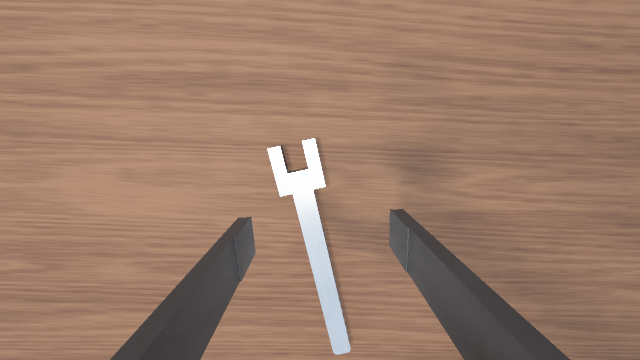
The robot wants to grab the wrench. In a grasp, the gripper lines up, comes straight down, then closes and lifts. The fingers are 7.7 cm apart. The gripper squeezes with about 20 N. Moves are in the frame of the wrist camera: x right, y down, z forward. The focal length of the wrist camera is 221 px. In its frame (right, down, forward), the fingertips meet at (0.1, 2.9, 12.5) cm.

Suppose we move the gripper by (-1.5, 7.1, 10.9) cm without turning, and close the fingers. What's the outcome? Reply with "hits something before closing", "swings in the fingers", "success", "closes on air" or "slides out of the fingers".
success
